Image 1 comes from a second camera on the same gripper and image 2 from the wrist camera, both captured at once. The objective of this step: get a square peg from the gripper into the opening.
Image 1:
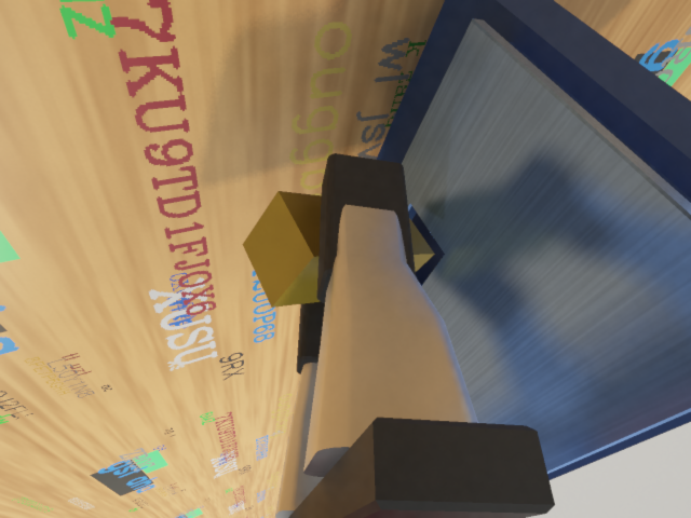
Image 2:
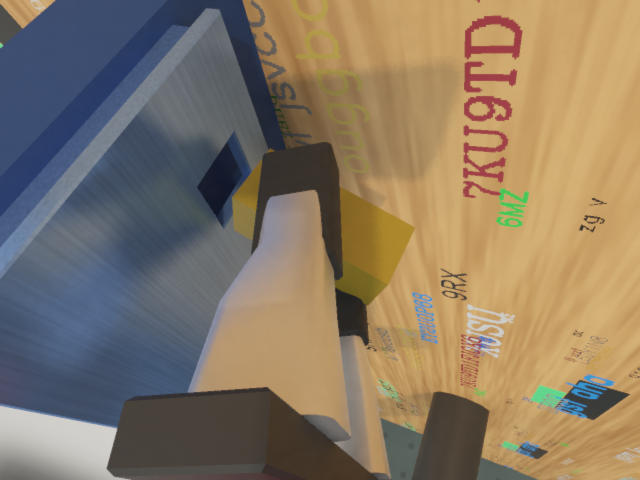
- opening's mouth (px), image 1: (412, 250)
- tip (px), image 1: (396, 249)
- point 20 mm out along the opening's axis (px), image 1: (345, 261)
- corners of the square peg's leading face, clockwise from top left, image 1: (400, 204), (434, 254), (393, 292), (363, 245)
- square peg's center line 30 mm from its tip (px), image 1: (305, 249)
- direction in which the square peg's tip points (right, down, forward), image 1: [0.70, -0.02, 0.72]
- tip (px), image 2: (251, 190)
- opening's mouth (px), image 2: (228, 181)
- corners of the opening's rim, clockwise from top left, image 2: (234, 133), (253, 177), (224, 227), (198, 186)
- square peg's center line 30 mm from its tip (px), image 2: (362, 252)
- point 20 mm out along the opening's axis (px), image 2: (304, 201)
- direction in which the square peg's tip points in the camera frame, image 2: [-0.87, -0.49, 0.07]
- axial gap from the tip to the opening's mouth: 6 mm
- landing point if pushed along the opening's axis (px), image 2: (230, 185)
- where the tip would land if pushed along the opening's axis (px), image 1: (415, 246)

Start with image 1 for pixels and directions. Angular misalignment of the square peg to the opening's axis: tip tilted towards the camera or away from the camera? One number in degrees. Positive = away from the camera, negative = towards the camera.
+18

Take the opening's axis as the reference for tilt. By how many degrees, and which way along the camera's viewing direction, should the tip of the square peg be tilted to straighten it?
18° toward the camera

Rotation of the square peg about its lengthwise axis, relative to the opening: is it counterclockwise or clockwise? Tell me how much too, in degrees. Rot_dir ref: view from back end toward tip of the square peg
clockwise, 2°

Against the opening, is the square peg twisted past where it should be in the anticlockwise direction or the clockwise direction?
clockwise

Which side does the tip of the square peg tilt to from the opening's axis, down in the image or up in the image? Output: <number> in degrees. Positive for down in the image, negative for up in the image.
+5

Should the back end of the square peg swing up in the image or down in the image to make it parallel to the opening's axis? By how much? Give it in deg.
down, 5°

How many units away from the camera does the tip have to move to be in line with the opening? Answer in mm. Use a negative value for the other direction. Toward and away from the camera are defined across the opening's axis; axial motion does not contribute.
+1

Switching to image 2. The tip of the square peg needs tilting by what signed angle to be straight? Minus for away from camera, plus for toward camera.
-12°
